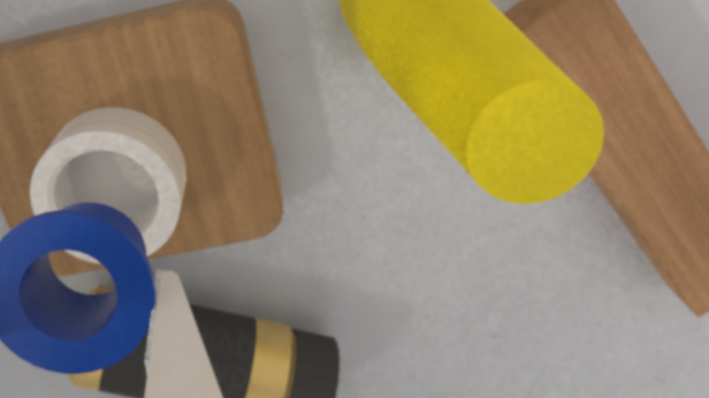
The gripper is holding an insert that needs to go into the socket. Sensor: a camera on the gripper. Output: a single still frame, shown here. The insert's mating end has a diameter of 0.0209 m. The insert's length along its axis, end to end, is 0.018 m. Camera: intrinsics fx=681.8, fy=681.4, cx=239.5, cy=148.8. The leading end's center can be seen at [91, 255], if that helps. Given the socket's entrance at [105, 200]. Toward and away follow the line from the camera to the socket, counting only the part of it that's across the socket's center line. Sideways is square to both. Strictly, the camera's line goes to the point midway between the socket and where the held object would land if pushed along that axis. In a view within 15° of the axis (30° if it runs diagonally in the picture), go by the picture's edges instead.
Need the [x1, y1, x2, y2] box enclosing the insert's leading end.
[36, 202, 146, 306]

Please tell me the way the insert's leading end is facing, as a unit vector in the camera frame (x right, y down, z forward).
[0.00, -0.23, 0.97]

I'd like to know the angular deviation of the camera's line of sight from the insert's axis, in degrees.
25°

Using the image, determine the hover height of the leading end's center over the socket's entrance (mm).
27.5 mm

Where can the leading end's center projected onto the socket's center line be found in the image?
[75, 268]

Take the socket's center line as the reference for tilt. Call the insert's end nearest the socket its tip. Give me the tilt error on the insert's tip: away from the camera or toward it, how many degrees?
Away from the camera, 10°

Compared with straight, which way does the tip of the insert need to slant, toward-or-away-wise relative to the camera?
Toward the camera

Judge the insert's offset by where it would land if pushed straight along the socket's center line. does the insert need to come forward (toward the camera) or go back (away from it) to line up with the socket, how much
back, 4.0 mm

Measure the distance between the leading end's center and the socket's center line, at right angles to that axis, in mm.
4.4 mm
